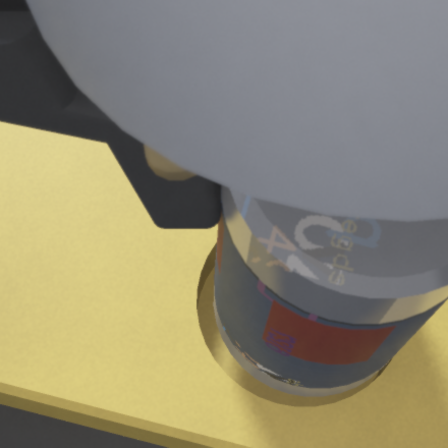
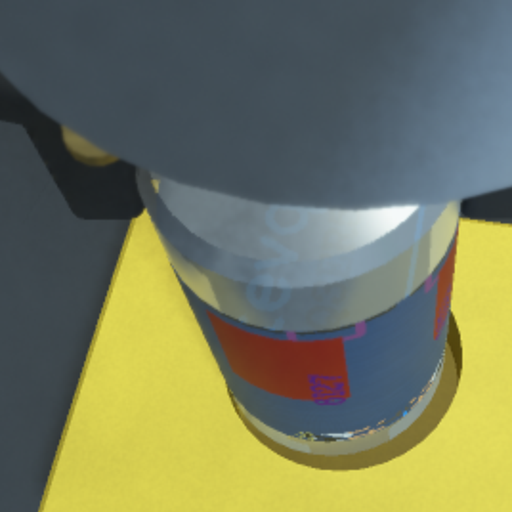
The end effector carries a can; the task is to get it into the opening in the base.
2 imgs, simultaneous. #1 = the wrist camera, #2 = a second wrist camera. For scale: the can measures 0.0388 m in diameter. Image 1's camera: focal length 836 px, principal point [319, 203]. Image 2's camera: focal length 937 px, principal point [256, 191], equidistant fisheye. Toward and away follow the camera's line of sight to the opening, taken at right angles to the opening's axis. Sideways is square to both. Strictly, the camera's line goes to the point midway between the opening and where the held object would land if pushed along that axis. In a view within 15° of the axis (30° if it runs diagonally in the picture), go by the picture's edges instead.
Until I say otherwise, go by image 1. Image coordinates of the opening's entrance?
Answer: [303, 299]

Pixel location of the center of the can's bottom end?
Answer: [310, 301]

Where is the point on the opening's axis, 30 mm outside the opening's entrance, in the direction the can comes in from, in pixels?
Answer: [324, 248]

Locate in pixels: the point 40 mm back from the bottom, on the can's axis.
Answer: [342, 228]

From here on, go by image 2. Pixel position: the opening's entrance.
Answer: [342, 355]

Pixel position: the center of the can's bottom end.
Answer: [334, 353]

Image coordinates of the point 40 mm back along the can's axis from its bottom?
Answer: [316, 245]

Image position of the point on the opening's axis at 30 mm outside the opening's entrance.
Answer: [331, 278]

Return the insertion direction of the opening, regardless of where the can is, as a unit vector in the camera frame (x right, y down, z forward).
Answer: [0.14, 0.53, 0.84]

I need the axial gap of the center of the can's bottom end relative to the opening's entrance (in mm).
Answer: 0.2 mm

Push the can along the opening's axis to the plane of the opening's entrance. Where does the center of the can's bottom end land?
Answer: [334, 353]

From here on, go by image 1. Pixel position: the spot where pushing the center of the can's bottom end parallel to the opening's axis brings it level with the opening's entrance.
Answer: [310, 301]
